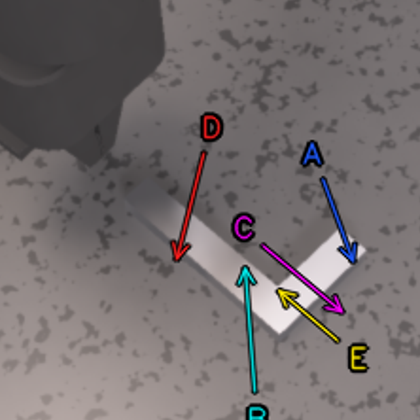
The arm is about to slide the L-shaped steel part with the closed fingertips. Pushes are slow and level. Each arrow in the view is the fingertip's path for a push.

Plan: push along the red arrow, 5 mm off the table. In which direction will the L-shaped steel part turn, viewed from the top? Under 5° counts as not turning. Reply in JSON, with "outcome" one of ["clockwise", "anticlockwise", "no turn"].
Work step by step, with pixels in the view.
The push goes from [203, 153] to [176, 258].
In the view, it goes mostly down.
The center of mass is at [243, 262].
The push's line passes left of the center of mass.
Pushing down, left of the center of mass, turns it counterclockwise.
Answer: {"outcome": "anticlockwise"}
